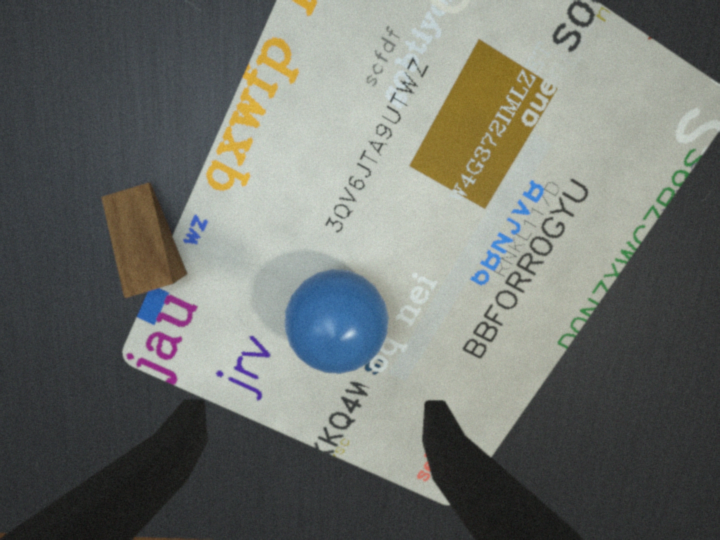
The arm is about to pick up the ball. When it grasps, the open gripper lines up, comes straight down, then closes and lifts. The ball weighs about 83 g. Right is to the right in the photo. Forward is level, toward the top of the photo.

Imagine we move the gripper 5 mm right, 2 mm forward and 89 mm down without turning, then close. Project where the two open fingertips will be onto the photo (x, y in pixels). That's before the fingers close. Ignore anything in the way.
(268, 322) and (404, 324)

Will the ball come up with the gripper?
No.
